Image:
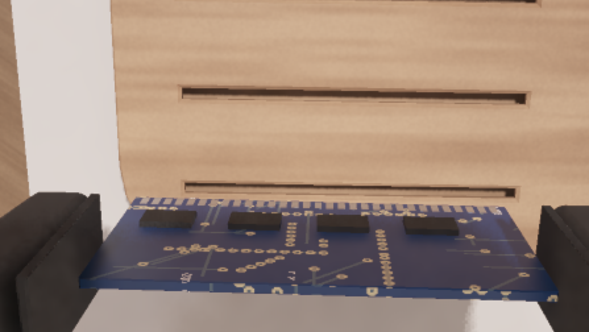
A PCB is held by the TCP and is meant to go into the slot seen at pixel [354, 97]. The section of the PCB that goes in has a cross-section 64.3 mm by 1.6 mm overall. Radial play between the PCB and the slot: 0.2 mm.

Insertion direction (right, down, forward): [0.00, -0.35, 0.94]

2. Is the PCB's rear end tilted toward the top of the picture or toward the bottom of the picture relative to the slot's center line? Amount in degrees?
Down, 1°
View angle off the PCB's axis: 18°
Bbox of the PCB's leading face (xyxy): [142, 196, 497, 214]
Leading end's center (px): [319, 205]
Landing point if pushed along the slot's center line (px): [317, 180]

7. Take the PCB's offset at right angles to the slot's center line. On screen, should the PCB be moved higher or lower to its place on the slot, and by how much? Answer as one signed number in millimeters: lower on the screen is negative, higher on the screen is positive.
+16.1 mm

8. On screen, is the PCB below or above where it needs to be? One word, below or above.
below
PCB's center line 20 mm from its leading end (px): [318, 245]
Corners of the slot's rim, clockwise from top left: [184, 88], [524, 94], [522, 105], [185, 99]
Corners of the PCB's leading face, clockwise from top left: [142, 196], [497, 206], [496, 214], [143, 205]

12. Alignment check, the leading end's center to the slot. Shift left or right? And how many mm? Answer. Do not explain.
Right, 6.9 mm
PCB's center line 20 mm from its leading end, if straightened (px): [322, 243]
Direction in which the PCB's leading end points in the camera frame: [0.03, -0.36, 0.93]
